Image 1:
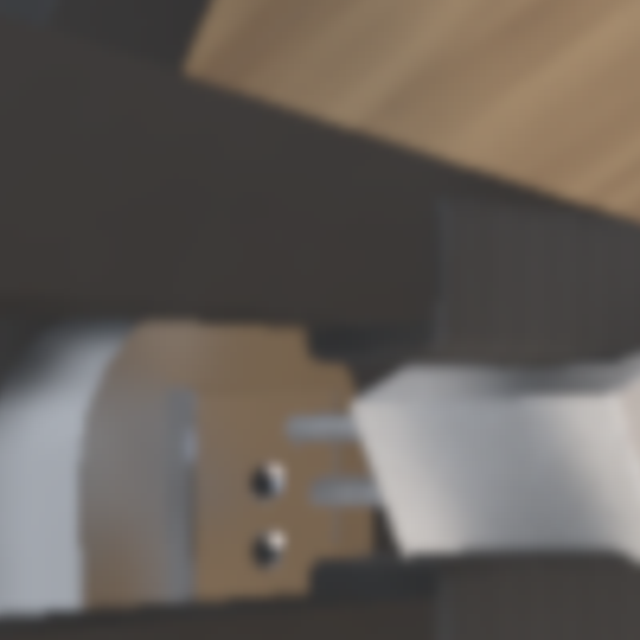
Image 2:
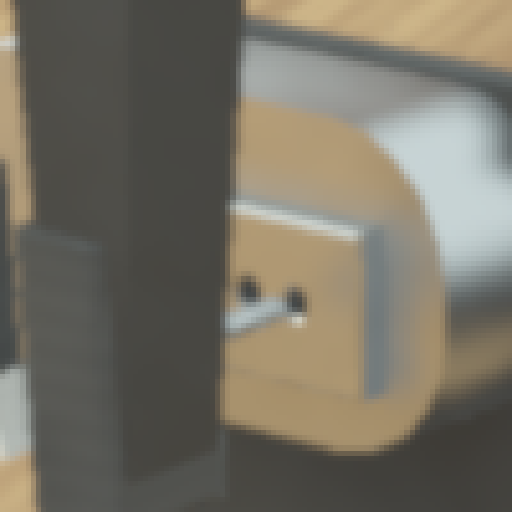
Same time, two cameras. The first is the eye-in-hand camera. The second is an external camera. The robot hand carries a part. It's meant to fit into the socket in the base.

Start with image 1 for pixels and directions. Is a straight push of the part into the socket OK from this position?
No. Swing the part's tail end 2° to the near side, pivoting on its leading end. Twist it 26° clockwise, as seen from its tail end. Shift the part 4.2 mm toward the bottom of the picture and 1.0 mm to the far side. Then push it straight in.
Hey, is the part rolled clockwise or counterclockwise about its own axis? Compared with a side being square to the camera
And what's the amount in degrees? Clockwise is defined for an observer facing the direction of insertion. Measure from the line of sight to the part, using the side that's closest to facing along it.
counterclockwise, 26°
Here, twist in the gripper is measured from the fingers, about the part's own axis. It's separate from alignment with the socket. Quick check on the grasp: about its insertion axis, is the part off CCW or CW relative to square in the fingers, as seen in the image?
CCW
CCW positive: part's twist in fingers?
+26°
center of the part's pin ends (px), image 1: [308, 460]
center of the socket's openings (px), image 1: [266, 517]
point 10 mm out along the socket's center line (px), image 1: [345, 521]
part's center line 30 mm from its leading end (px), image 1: [603, 457]
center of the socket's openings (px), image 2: [270, 297]
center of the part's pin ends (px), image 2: [255, 316]
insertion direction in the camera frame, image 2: [0.59, -0.29, 0.75]
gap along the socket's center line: 6.5 mm
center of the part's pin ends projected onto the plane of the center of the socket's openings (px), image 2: [309, 298]
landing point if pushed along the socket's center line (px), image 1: [257, 460]
